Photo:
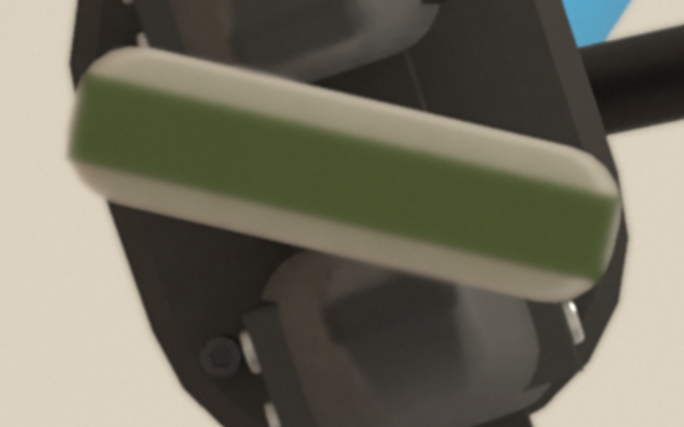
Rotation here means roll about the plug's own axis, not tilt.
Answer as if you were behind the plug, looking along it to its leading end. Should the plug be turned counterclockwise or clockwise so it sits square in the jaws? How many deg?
Clockwise, 32 degrees
